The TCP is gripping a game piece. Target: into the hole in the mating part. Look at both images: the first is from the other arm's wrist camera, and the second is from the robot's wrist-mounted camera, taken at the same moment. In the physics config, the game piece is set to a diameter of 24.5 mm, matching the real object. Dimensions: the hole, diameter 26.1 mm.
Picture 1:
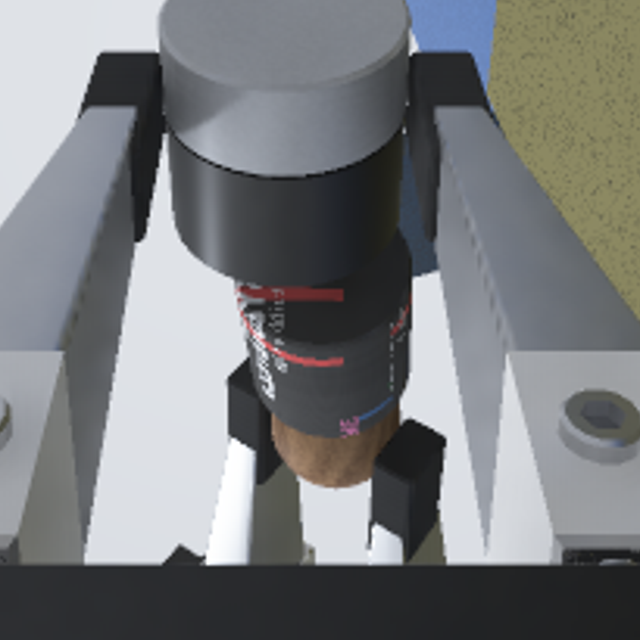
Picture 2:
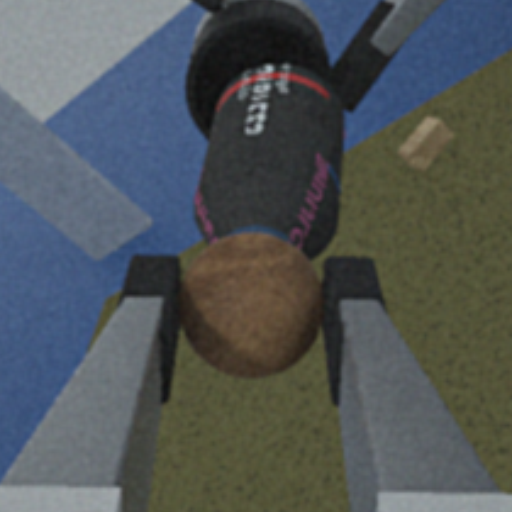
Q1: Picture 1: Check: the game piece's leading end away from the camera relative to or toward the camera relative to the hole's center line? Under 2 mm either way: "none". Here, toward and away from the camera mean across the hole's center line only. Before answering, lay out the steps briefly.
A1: Picture 1: leading end at [322, 265], hole at [286, 207]
Picture 2: leading end at [280, 120], hole at [259, 91]
Let g be the gap along the axis, d the offset away from picture 1's camera, and s the offset to the right in picture 1
s ≈ 4.8 mm
In picture 1 it looks 7.9 mm out along the axis: 0.74 g - 0.67 d + 0.01 s = 7.9
In picture 2 it looks 5.5 mm out along the axis: 0.29 g + 0.78 d + 0.56 s = 5.5
Solving: g = 10.4 mm, d = -0.3 mm
Final answer: none

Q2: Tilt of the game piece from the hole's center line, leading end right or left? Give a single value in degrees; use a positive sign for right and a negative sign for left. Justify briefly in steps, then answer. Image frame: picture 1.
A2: Leading end at [322, 265]
50 mm back along its center line: [335, 416]
If it were straight, that would be at [319, 490]
The difference has a component of 17.3 px right
At about 6.13 px/mm, that's 17.3 / 6.13 = 2.8 mm
Its tail end leans asin(2.8 / 50) = 3° that way, so its leading end points left
Final answer: -3

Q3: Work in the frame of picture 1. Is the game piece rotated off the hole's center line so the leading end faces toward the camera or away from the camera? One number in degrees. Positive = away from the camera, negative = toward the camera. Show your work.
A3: Leading end at [322, 265]
50 mm back along its center line: [335, 416]
If it were straight, that would be at [319, 490]
The difference has a component of 66.8 px away from the camera
At about 5.13 px/mm, that's 66.8 / 5.13 = 13.0 mm
Its tail end leans asin(13.0 / 50) = 15° that way, so its leading end points toward the camera
Final answer: -15
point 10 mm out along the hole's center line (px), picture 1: [287, 262]
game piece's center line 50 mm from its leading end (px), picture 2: [252, 300]
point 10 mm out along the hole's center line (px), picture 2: [259, 106]
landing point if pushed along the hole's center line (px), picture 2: [279, 103]
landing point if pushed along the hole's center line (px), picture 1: [323, 208]

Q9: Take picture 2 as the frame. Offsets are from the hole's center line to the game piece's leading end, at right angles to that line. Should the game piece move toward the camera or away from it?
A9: toward

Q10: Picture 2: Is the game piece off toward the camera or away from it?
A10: away
